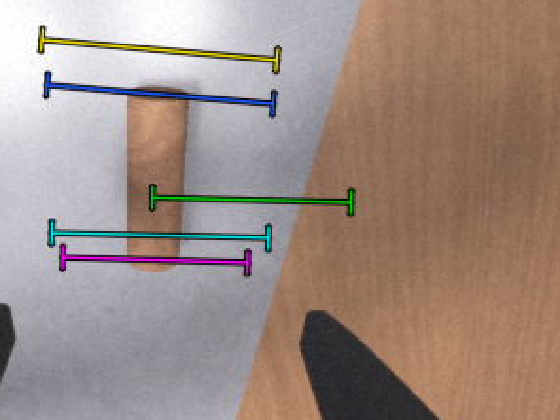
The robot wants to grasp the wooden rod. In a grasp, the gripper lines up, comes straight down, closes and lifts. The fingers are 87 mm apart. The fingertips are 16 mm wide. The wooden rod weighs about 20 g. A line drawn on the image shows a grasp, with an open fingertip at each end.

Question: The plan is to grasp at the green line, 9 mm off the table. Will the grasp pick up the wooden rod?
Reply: No.
